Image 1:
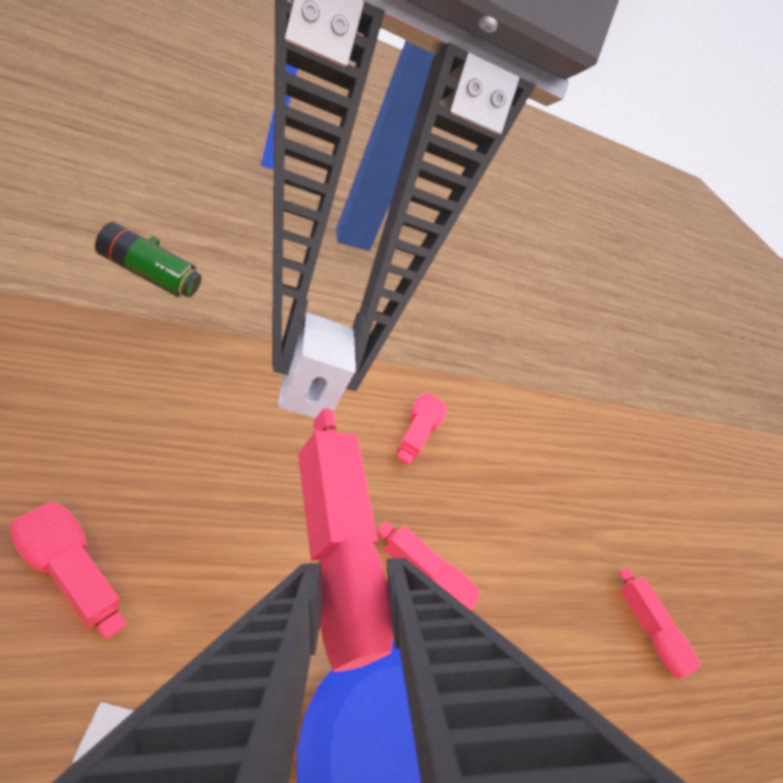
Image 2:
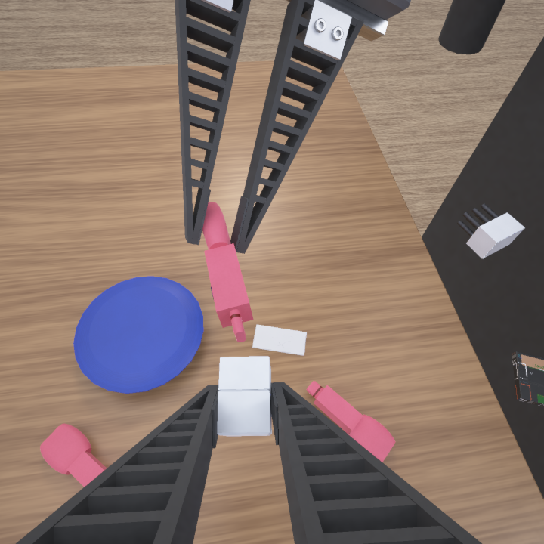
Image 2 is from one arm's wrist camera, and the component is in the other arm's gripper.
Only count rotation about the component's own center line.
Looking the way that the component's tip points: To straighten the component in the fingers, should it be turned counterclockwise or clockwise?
Counterclockwise
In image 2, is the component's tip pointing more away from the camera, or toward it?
Toward
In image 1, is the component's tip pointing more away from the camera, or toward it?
Away
